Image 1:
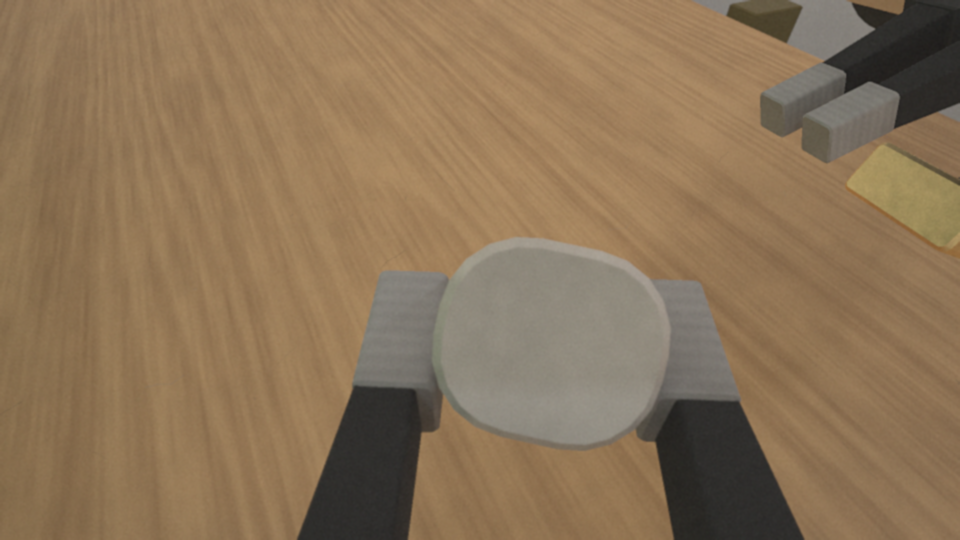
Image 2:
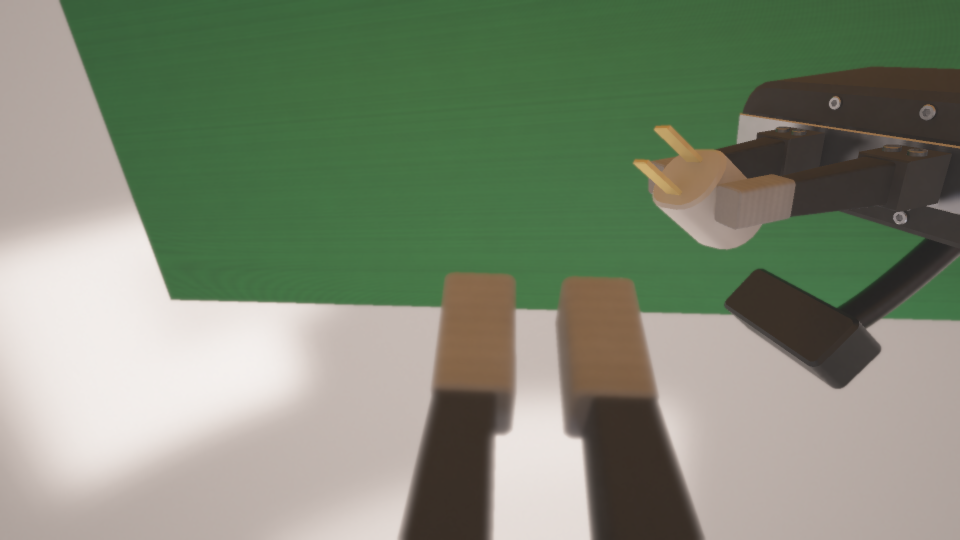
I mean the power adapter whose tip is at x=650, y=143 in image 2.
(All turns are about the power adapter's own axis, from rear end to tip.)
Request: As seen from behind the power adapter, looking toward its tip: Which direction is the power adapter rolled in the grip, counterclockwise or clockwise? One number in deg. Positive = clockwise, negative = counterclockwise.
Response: 10
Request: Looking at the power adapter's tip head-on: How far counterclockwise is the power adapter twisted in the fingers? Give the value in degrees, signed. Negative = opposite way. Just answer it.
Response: 10
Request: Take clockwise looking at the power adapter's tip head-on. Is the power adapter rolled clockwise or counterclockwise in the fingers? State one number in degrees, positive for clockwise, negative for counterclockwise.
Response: -10
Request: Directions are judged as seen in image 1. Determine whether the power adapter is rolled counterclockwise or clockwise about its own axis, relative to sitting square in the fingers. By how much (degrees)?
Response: 10° clockwise
